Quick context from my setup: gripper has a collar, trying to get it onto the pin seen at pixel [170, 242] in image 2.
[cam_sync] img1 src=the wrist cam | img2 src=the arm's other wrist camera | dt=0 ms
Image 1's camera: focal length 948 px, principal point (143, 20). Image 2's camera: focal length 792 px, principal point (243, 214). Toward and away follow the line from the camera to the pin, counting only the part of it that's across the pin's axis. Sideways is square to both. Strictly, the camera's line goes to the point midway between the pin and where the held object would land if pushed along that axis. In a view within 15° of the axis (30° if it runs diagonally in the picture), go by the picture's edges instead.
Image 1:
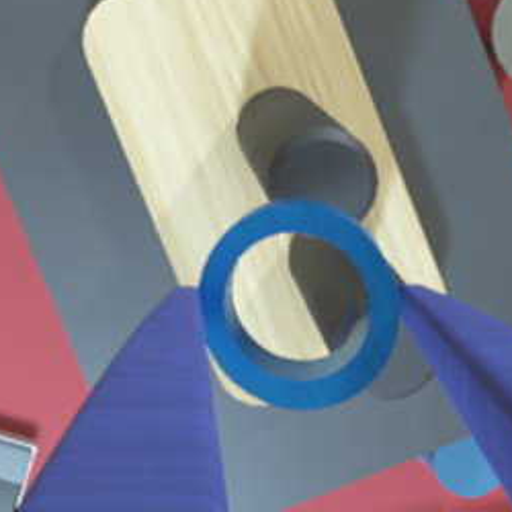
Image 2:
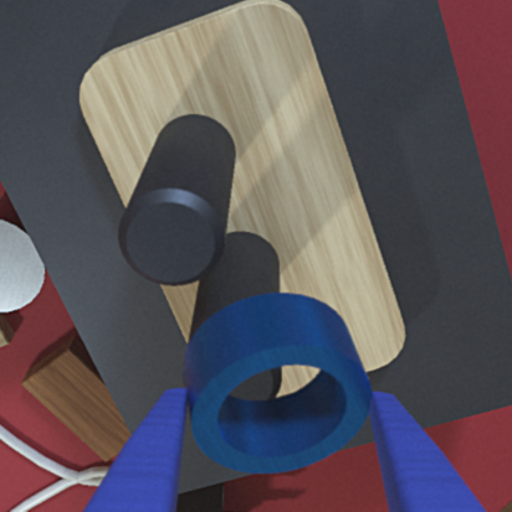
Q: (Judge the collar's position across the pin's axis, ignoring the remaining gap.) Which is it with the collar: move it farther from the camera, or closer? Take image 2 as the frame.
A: Move it closer to the camera, 15.2 mm.
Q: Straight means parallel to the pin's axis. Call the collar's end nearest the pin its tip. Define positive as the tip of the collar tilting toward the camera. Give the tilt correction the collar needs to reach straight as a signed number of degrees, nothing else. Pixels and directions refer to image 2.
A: -10
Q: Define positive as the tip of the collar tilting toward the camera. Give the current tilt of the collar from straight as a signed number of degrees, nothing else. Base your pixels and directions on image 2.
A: 10
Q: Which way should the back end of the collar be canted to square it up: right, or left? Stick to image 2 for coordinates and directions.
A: It should be canted left.
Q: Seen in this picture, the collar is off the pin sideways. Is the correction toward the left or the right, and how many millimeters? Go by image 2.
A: Toward the left, 21.8 mm
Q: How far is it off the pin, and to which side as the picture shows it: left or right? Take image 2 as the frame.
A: 21.8 mm to the right
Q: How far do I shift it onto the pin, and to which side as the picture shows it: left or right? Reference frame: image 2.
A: 21.8 mm to the left
